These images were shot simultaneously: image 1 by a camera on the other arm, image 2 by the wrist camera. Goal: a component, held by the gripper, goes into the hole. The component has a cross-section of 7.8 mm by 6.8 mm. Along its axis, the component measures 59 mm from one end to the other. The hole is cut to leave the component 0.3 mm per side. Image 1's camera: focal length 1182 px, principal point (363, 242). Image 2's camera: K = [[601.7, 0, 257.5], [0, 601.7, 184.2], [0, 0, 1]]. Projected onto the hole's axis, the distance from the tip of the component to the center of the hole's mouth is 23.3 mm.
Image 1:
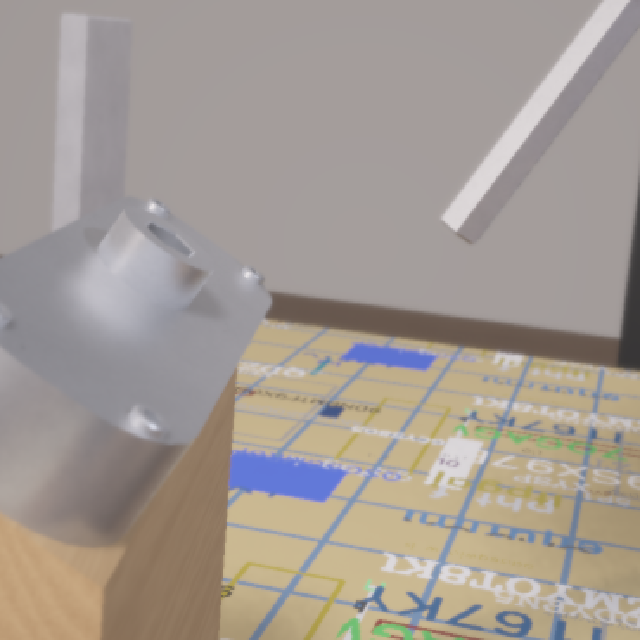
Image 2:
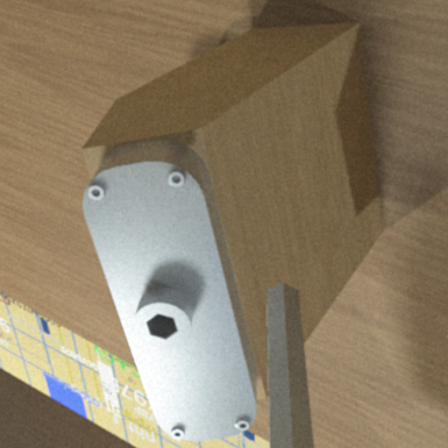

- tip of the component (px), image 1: (457, 233)
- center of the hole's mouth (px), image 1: (170, 238)
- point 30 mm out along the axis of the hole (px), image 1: (288, 70)
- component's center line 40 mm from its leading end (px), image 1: (609, 30)
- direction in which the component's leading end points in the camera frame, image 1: [-0.59, 0.80, 0.15]
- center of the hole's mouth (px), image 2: (162, 326)
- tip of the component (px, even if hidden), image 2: (282, 296)
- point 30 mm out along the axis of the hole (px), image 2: (142, 412)
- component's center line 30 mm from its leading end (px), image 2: (288, 401)
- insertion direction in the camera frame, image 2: [0.00, -0.43, 0.90]
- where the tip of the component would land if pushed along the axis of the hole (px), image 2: (279, 240)
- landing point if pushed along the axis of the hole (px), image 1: (373, 345)

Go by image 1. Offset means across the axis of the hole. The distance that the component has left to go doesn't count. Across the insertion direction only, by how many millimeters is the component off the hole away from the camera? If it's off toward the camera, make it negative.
+22 mm

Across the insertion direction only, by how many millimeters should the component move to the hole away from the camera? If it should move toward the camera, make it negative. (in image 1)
-22 mm

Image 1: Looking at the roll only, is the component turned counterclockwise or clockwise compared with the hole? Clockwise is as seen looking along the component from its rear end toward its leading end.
clockwise

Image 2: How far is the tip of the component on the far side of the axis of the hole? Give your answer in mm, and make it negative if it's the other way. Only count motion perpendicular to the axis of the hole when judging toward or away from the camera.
-31

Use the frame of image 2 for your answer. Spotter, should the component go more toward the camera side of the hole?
No
